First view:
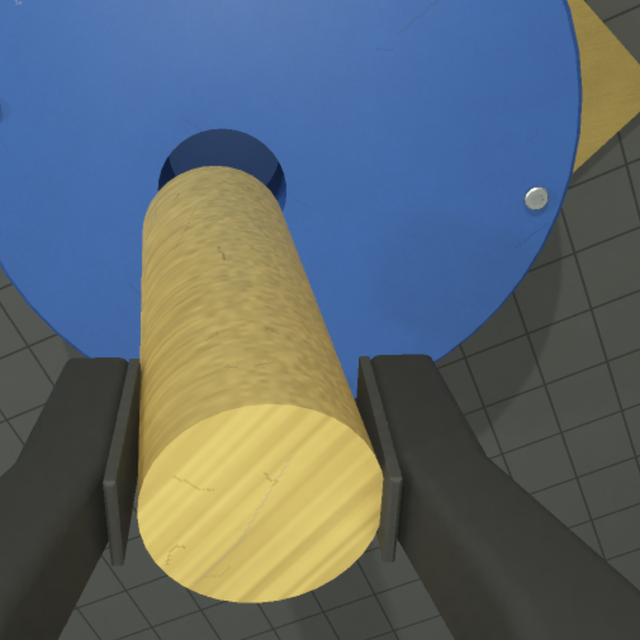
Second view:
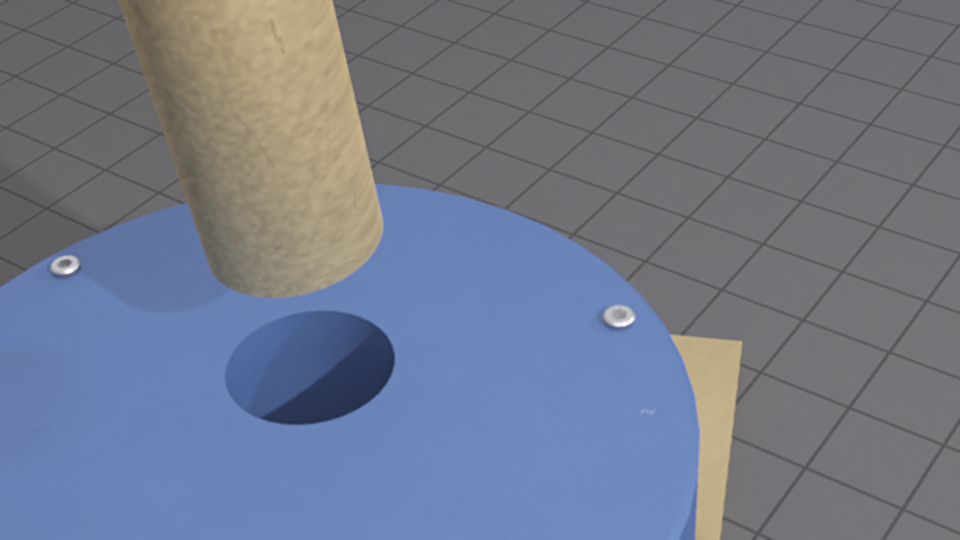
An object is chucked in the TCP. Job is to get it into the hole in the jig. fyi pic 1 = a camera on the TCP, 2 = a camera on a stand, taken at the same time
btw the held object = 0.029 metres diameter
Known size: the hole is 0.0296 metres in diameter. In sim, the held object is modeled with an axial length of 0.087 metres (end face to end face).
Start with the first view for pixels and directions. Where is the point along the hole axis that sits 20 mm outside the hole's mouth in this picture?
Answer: [221, 223]
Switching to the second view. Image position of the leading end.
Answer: [295, 237]
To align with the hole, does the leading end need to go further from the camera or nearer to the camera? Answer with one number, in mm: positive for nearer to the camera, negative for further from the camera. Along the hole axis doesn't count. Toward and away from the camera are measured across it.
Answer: 0.3
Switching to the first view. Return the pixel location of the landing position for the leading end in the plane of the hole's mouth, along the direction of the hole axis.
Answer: [217, 192]
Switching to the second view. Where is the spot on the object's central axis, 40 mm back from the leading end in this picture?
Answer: [234, 25]
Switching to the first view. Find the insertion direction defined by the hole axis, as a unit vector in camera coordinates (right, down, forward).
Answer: [-0.02, -0.47, 0.88]
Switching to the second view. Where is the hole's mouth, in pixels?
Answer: [310, 365]
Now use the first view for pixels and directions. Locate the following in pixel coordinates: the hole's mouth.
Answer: [222, 192]
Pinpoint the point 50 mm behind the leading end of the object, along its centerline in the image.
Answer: [235, 354]
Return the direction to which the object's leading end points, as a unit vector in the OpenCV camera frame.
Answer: [-0.11, -0.47, 0.88]
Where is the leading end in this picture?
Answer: [214, 235]
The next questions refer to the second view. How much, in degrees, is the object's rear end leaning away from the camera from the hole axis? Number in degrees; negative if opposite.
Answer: -1
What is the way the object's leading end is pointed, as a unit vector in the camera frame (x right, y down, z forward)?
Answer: [0.13, 0.75, 0.65]
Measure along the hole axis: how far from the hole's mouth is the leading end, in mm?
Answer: 27.2 mm
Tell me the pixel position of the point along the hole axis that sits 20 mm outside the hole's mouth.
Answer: [294, 275]
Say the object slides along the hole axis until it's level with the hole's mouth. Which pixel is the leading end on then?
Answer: [316, 362]
